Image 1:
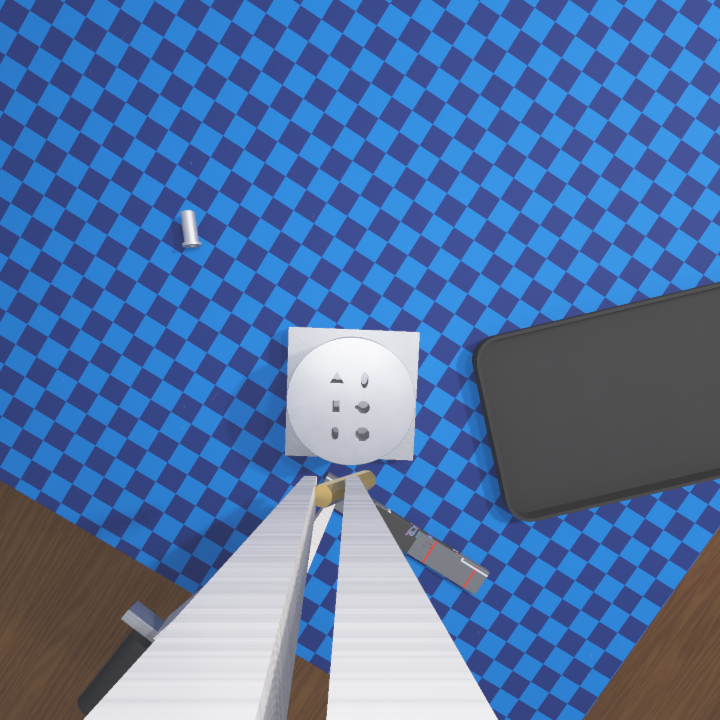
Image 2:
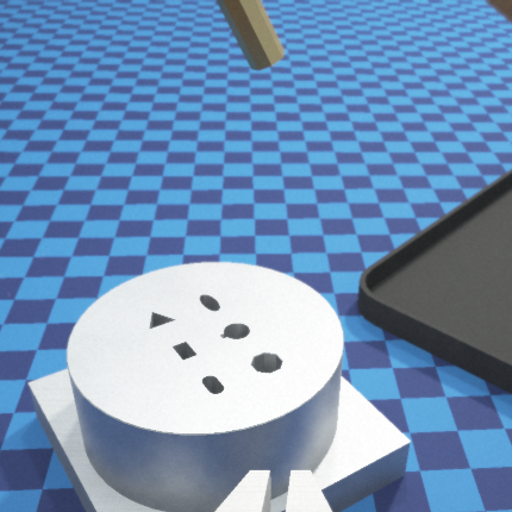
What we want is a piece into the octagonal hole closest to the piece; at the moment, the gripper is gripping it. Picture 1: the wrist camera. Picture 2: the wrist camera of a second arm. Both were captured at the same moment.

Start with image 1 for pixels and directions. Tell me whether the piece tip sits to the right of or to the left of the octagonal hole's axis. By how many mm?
right, 1.2 mm

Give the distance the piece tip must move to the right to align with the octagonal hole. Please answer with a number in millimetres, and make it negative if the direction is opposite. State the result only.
-1.2

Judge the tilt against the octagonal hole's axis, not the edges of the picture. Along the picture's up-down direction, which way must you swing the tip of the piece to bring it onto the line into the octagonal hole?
Upward
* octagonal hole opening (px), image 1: [362, 434]
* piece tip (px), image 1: [367, 479]
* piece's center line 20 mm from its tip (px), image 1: [348, 486]
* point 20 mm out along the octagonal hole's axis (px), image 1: [362, 442]
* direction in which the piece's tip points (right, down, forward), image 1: [0.40, 0.10, 0.91]
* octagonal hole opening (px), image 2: [266, 362]
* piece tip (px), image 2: [268, 60]
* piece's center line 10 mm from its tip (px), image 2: [248, 20]
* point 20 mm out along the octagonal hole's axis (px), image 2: [266, 308]
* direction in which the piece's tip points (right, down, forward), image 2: [0.39, 0.69, 0.61]
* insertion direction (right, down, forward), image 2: [-0.05, 0.83, 0.56]
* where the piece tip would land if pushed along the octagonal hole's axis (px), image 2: [268, 359]
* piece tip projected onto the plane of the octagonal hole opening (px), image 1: [364, 432]

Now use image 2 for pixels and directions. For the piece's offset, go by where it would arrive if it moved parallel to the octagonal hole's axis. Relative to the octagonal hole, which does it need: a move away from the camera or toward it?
toward

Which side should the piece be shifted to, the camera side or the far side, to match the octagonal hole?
The camera side, 1.6 mm.
